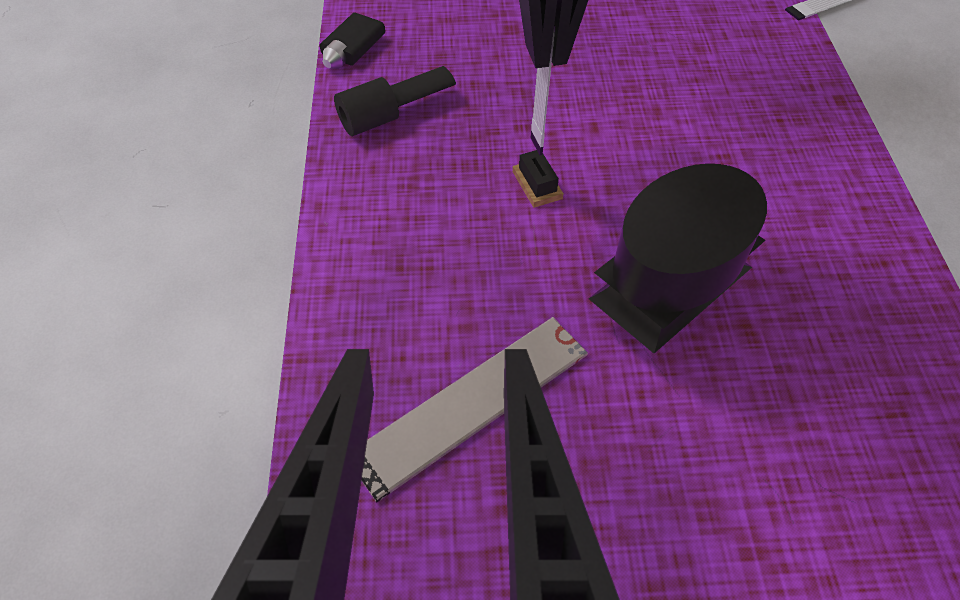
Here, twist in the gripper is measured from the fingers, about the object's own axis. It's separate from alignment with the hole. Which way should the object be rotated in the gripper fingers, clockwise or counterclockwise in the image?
Clockwise
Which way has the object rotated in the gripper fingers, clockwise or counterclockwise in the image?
Counterclockwise
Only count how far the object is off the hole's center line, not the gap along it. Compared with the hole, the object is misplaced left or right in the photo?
Left
